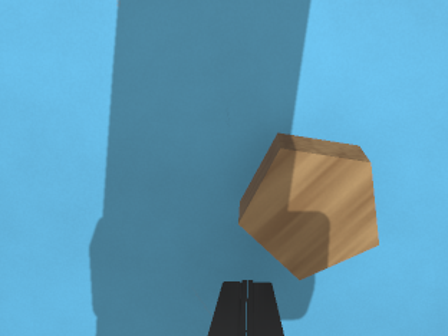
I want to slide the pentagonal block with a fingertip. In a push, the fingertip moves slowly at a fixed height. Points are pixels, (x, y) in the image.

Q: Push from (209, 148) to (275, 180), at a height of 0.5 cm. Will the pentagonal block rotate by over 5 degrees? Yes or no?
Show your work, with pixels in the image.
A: In the image, it goes mostly right.
The center of mass is at (310, 202). Projected to the push's height, it's at (309, 198).
The push's line passes through the center of mass.
Pushing right, through the center of mass, slides it with almost no turn.
Answer: No
